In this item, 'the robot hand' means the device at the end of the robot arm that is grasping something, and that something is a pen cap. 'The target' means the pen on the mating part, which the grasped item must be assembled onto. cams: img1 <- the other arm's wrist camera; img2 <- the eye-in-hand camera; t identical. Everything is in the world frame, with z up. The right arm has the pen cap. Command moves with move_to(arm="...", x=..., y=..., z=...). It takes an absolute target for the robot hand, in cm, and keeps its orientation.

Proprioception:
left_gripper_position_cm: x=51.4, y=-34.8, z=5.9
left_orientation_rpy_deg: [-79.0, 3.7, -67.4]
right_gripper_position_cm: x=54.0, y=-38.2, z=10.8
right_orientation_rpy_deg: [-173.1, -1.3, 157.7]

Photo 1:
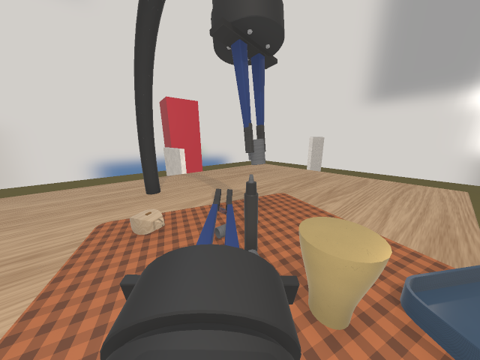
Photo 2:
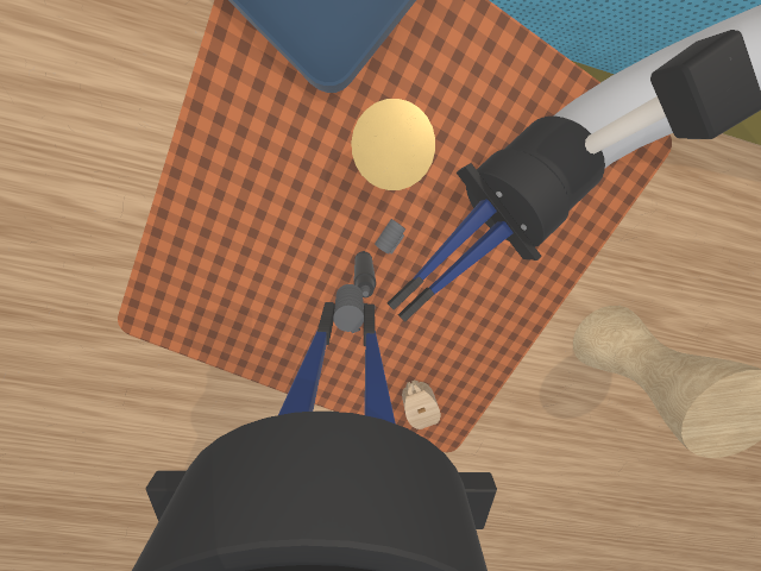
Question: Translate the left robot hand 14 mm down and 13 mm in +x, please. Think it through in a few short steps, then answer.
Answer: Now at x=51.4, y=-34.8, z=5.9
Move by x=1.3, y=0.0, z=-1.4
x: 51.4 + 1.3 = 52.7
y: -34.8 + 0.0 = -34.8
z: 5.9 - 1.4 = 4.5
So: move_to(arm="left", x=52.7, y=-34.8, z=4.5)
